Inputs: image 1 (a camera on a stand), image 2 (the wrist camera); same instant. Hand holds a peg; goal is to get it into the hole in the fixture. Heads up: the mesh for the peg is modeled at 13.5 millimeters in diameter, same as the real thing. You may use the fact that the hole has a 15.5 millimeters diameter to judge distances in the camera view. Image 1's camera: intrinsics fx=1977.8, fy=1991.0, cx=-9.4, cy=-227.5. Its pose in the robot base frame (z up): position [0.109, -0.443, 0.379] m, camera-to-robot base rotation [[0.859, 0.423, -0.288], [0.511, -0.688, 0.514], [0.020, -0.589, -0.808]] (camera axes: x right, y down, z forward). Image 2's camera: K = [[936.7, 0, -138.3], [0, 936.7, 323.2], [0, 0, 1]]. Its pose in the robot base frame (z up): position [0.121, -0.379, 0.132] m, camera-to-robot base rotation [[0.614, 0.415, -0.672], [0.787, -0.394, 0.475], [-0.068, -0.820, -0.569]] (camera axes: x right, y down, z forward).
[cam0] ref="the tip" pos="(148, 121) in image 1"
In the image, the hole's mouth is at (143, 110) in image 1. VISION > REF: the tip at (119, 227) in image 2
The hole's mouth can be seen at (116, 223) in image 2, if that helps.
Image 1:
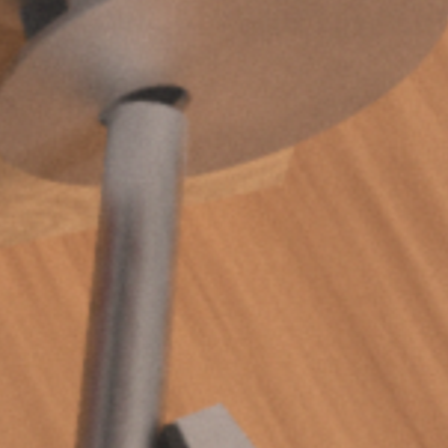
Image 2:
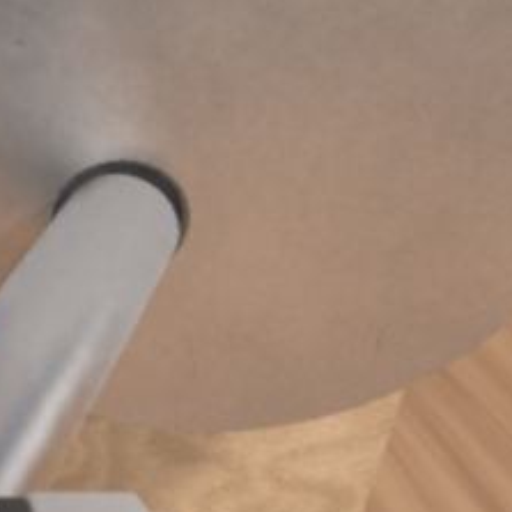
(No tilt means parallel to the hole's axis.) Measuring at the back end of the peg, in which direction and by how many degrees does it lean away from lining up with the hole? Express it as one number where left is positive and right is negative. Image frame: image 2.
+20°

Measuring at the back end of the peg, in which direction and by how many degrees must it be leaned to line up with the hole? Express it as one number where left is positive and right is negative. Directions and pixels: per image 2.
-20°
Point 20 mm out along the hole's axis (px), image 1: (178, 219)
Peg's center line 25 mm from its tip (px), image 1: (136, 262)
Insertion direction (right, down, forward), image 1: [-0.24, -0.79, 0.57]
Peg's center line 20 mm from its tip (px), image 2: (63, 314)
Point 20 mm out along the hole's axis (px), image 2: (133, 318)
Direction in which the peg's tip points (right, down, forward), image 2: [0.48, -0.52, 0.71]
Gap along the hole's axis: 2.6 mm
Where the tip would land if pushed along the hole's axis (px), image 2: (117, 216)
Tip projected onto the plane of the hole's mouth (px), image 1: (144, 107)
